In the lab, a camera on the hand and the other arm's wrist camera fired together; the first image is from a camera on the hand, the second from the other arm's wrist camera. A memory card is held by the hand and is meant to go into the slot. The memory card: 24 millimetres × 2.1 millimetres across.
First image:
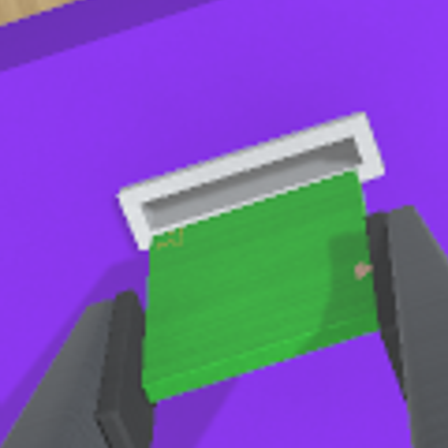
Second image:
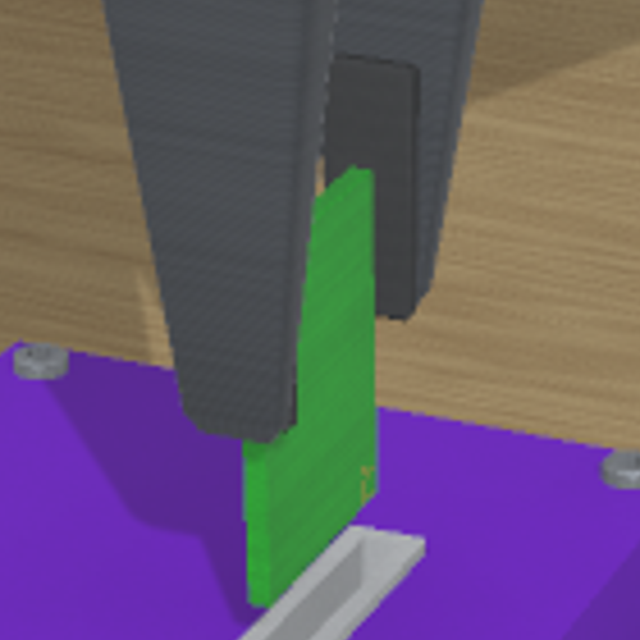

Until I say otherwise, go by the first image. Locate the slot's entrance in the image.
(250, 184)
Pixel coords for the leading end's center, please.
(255, 210)
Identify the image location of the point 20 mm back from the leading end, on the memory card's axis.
(261, 296)
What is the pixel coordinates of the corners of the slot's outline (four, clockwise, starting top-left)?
(139, 203), (353, 135), (363, 164), (150, 231)
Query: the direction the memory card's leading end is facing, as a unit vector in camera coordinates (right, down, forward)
[-0.03, -0.42, 0.91]
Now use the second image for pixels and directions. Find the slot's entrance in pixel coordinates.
(326, 597)
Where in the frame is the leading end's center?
(315, 547)
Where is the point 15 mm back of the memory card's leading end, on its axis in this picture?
(311, 395)
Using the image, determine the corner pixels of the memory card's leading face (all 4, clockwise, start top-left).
(356, 489), (377, 493), (270, 609), (248, 605)
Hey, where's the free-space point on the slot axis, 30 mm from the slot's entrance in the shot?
(328, 289)
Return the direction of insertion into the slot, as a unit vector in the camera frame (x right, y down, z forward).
[-0.04, 0.90, 0.44]
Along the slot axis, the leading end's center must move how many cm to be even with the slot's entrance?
0.49 cm
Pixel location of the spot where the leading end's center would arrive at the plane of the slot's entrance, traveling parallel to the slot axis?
(314, 596)
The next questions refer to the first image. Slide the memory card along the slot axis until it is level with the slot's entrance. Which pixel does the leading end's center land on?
(255, 191)
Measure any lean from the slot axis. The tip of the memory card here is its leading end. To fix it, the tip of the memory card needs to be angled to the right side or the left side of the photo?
It needs to be angled to the right side.
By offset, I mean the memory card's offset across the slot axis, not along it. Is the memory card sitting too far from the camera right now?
Yes
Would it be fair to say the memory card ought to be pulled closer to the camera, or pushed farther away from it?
pulled
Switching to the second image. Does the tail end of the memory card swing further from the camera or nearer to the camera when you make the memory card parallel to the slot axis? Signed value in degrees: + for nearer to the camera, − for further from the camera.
-1
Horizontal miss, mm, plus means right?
-1.1 mm
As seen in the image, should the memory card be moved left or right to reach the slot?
Right
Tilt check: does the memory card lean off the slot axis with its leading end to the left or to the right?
right
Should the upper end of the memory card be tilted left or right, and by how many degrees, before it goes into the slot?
Right, 2 degrees
